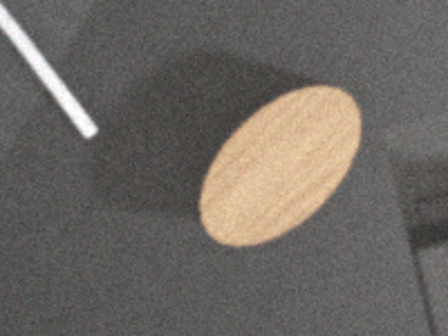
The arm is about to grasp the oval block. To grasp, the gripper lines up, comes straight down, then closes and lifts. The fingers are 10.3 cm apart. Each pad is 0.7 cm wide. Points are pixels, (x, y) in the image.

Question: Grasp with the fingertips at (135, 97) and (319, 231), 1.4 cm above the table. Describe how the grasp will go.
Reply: It's held firmly, and lifts cleanly.
